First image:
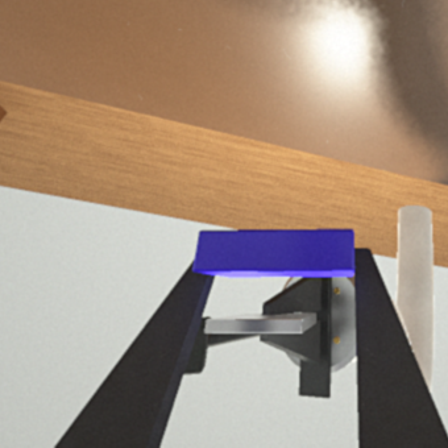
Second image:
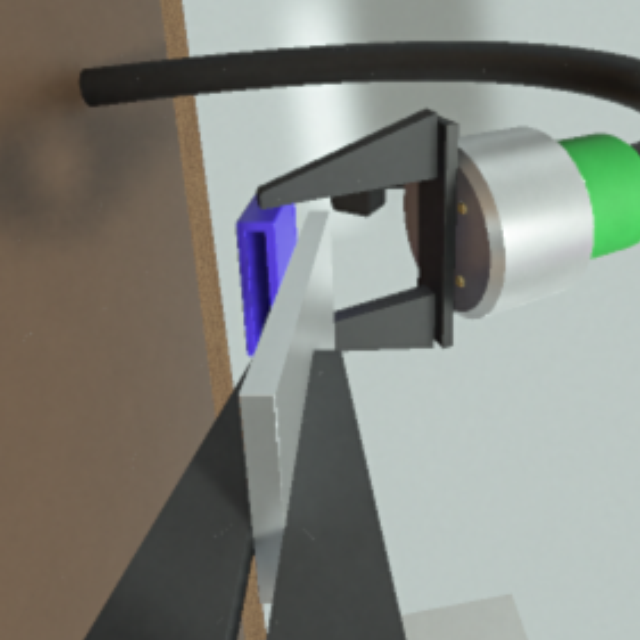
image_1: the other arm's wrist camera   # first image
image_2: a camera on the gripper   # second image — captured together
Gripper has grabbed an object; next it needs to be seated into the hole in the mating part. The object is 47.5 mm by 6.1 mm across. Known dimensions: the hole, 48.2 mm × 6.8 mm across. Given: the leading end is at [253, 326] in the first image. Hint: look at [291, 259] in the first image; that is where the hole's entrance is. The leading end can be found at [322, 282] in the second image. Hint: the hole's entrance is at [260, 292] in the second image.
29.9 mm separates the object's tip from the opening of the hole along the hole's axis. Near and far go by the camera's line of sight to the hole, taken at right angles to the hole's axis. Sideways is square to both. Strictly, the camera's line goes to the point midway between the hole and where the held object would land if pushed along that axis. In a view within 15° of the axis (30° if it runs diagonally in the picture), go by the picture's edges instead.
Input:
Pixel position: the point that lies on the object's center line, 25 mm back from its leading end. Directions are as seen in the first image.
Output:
[265, 323]
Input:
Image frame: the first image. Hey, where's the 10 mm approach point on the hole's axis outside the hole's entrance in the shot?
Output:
[294, 261]
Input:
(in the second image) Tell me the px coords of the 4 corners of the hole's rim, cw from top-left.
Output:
[245, 231], [264, 231], [273, 349], [255, 349]
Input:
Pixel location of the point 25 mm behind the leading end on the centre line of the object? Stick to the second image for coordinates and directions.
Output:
[310, 331]
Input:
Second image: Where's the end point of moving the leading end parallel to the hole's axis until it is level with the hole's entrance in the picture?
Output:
[334, 238]
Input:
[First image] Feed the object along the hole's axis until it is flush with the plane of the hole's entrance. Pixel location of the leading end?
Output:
[235, 332]
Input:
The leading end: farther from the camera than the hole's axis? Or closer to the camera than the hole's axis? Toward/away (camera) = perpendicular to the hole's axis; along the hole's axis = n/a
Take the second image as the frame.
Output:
Closer
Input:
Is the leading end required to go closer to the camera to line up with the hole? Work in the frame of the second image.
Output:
No
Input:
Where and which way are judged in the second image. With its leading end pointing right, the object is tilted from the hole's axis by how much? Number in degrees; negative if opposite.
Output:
-1
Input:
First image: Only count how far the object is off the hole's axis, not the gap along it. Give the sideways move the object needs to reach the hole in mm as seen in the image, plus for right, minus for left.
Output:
+21.5 mm
